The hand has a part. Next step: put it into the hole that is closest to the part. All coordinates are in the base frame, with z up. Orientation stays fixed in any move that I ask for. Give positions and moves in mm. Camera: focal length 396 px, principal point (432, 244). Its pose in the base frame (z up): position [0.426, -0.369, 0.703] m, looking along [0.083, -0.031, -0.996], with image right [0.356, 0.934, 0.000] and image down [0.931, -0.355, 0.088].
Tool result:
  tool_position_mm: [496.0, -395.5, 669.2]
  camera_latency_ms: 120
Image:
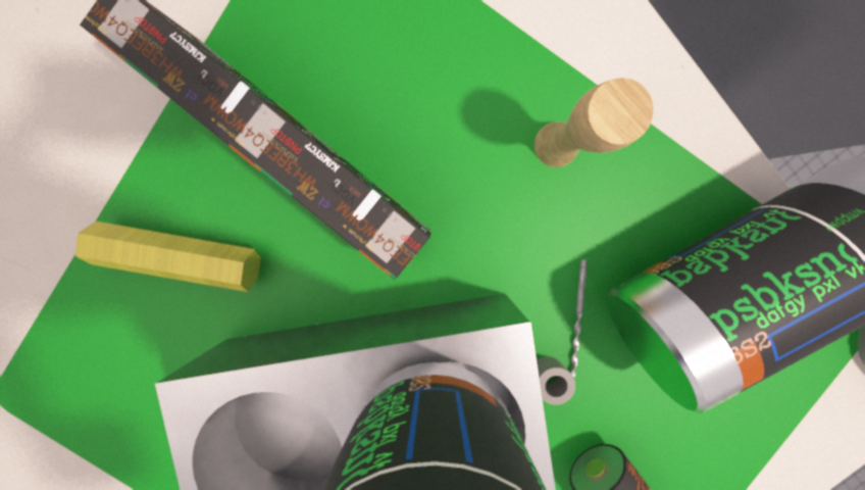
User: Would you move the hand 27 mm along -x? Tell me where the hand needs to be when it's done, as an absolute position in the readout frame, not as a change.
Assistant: [469.0, -395.5, 669.2]

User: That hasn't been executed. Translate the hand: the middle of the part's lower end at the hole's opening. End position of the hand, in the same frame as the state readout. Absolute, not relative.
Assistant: [500.9, -390.8, 660.5]
